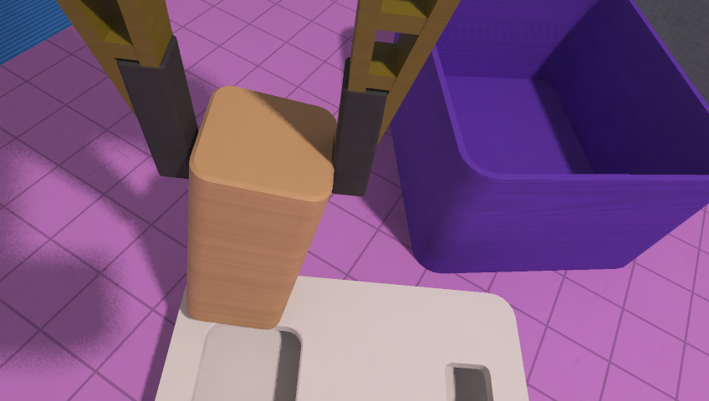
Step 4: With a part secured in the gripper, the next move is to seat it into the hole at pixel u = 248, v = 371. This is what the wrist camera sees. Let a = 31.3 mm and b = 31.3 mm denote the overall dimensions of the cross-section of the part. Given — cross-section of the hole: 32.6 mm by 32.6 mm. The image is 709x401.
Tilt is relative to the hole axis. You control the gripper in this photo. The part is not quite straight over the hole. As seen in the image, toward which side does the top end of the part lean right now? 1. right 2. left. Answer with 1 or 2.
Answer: 1
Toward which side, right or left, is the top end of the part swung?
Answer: right
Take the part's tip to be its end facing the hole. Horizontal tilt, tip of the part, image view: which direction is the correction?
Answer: Right
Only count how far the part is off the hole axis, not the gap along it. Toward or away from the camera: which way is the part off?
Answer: Away from the camera
